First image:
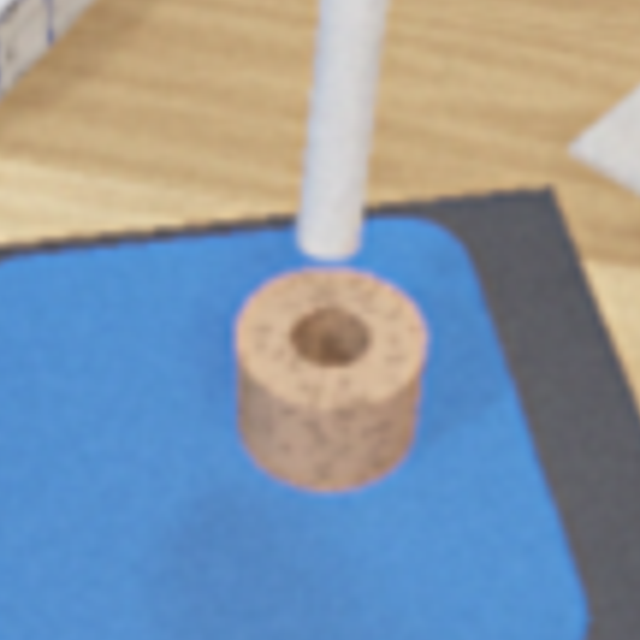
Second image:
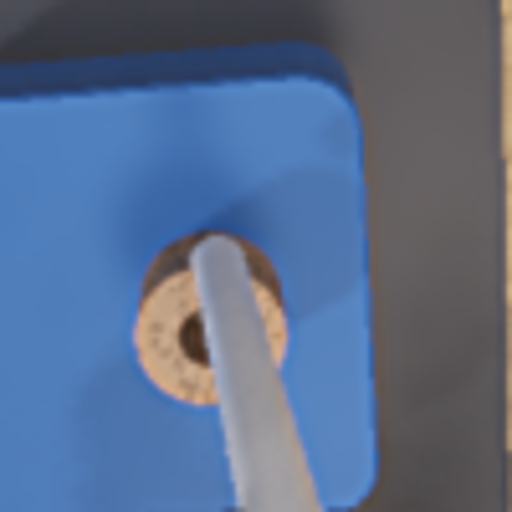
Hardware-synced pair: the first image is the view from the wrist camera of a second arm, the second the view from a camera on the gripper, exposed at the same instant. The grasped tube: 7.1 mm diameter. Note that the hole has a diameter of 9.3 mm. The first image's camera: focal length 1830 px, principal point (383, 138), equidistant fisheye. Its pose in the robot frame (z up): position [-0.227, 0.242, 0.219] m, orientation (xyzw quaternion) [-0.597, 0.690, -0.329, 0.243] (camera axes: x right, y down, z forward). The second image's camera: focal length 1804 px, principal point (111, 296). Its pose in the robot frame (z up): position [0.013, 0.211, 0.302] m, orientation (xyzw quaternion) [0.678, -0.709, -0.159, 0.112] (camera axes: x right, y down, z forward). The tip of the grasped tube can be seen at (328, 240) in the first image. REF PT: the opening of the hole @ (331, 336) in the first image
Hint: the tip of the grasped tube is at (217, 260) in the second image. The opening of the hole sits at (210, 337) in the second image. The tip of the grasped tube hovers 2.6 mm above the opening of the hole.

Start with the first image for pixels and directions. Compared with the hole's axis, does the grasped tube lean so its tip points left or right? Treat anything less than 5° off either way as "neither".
neither
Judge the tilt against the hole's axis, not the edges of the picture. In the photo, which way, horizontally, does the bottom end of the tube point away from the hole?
Left
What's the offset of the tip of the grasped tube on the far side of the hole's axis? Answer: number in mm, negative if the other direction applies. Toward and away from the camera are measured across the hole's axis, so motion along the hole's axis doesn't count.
13
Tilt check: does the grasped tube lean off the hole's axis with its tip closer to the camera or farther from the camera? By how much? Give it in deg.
7° closer
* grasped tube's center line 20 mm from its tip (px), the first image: (343, 98)
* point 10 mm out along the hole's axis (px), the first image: (334, 275)
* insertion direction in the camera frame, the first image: [-0.06, 0.74, 0.66]
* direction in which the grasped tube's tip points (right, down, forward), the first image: [-0.10, 0.82, 0.56]
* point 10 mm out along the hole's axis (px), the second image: (210, 366)
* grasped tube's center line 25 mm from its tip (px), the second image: (229, 308)
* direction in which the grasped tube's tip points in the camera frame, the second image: [0.00, -0.26, 0.96]
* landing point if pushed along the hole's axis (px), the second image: (217, 253)
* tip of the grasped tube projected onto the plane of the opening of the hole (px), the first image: (327, 255)
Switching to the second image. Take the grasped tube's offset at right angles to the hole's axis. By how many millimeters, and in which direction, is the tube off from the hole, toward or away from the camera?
13 mm toward the camera
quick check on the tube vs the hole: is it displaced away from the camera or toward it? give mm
toward the camera, 13 mm
